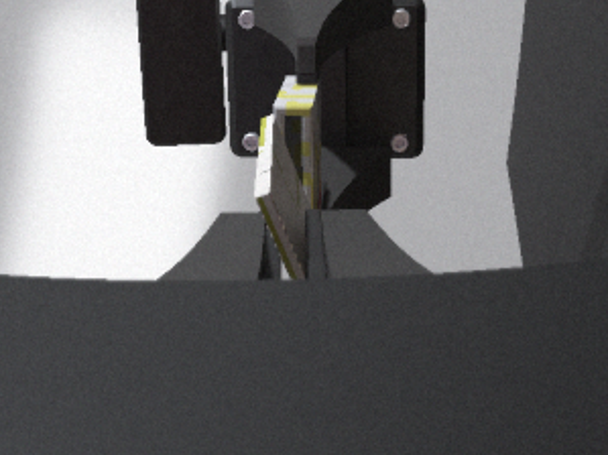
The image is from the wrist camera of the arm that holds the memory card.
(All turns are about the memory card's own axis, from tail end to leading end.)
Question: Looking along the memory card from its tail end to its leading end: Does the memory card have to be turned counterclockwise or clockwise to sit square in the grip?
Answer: Clockwise
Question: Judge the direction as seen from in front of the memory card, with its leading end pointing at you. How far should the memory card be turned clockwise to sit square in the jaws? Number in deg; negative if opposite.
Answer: -19
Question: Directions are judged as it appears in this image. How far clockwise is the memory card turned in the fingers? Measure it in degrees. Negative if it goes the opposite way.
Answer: -19
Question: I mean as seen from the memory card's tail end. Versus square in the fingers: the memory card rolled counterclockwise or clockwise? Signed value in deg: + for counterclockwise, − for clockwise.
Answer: 19
